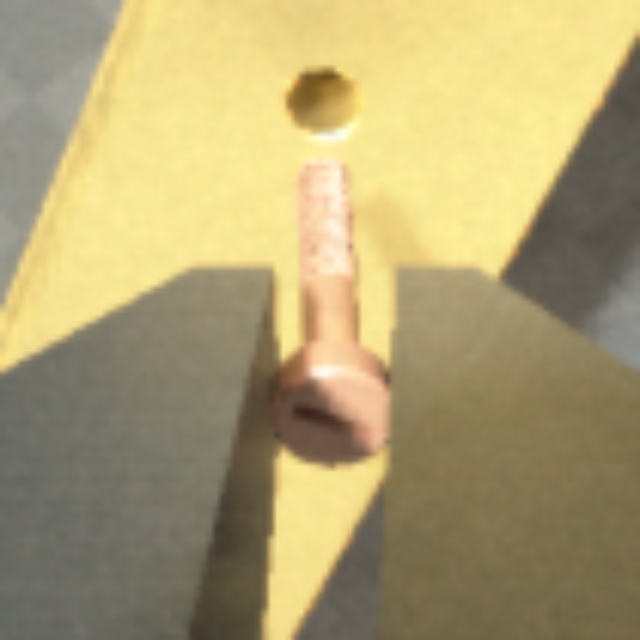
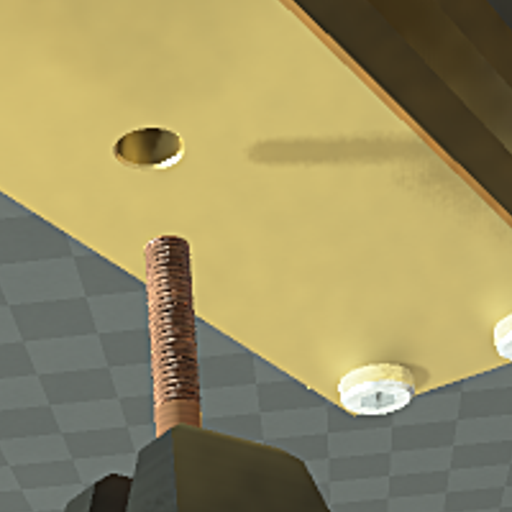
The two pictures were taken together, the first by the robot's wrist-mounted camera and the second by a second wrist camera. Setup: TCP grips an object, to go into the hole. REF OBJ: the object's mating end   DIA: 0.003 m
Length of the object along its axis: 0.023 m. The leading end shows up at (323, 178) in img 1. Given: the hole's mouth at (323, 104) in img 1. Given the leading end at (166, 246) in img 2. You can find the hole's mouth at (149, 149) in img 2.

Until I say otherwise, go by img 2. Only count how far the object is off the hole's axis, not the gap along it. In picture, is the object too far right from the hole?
Yes

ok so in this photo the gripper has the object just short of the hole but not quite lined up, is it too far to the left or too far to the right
too far to the right

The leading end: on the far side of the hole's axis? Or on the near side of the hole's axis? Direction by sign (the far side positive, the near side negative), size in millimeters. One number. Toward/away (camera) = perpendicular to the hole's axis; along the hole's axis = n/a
0.5
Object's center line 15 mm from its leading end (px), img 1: (329, 329)
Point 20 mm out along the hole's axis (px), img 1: (322, 297)
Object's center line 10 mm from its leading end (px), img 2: (176, 383)
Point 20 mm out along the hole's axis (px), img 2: (169, 424)
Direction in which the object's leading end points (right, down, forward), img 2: [-0.07, -0.93, 0.36]
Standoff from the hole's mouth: 7.2 mm
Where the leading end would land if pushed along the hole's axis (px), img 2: (159, 152)
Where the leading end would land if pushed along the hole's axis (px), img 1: (323, 116)
